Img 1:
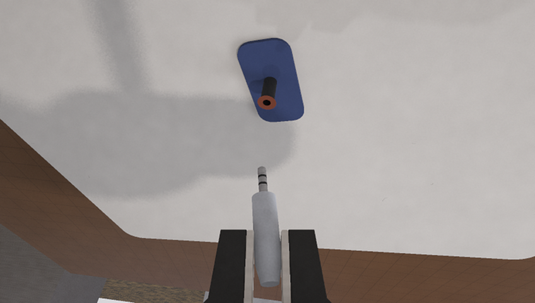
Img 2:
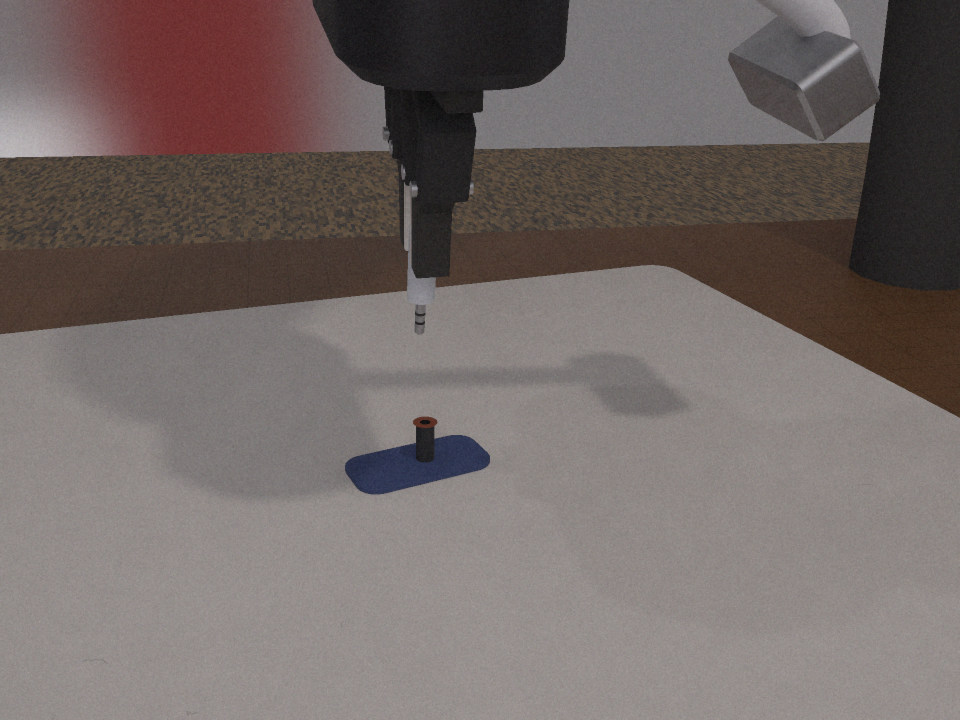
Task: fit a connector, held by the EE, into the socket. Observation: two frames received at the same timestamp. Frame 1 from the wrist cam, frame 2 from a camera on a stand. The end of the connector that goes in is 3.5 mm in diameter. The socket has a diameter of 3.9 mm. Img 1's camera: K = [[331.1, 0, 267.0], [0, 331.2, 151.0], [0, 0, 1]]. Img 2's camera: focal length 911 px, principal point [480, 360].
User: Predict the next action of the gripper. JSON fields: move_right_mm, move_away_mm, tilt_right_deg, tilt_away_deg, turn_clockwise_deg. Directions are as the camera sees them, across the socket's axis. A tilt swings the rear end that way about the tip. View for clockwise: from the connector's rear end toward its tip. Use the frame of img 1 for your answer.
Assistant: {"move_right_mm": -2.5, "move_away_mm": -2.1, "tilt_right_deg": -11, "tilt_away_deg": 1, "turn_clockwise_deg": 0}
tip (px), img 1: [261, 168]
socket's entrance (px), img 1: [266, 102]
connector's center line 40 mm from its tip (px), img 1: [268, 264]
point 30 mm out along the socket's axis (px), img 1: [258, 152]
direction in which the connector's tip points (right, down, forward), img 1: [-0.07, -0.79, 0.61]
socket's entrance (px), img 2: [425, 422]
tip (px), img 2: [419, 332]
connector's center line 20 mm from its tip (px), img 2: [421, 282]
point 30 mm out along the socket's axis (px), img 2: [425, 346]
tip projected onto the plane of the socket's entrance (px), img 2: [419, 425]
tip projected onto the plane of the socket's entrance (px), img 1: [271, 106]
